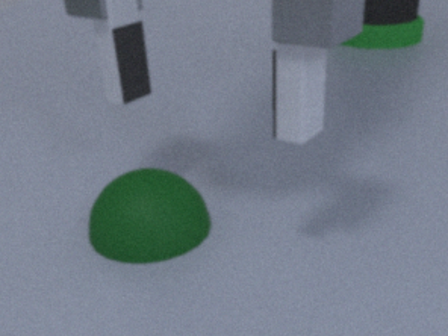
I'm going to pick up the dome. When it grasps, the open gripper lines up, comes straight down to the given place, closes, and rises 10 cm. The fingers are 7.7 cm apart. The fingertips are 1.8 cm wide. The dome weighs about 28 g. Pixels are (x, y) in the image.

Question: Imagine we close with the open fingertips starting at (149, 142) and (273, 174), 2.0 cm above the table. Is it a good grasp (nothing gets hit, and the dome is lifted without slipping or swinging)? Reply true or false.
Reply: false
